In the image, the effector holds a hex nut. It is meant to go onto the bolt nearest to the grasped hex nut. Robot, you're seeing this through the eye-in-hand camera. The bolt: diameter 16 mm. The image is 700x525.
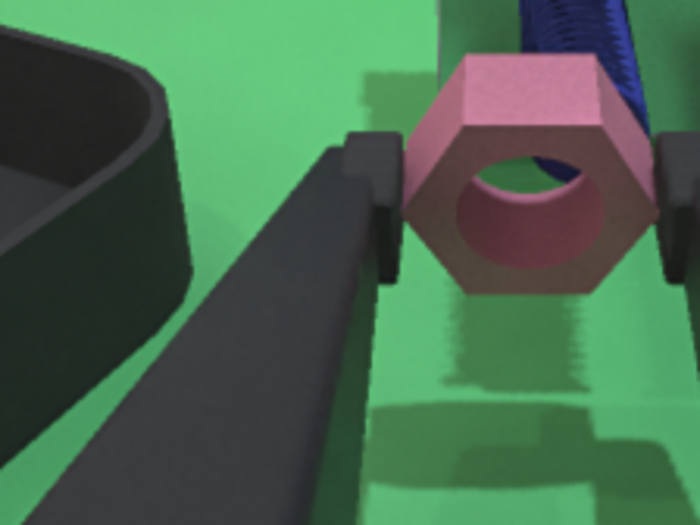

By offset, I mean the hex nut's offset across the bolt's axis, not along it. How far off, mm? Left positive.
7 mm
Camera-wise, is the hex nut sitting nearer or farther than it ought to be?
nearer
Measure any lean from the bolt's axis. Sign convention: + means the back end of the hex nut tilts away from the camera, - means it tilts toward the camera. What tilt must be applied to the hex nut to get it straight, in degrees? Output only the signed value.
-7
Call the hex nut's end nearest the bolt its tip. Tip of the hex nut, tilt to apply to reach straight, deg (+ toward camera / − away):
-7°
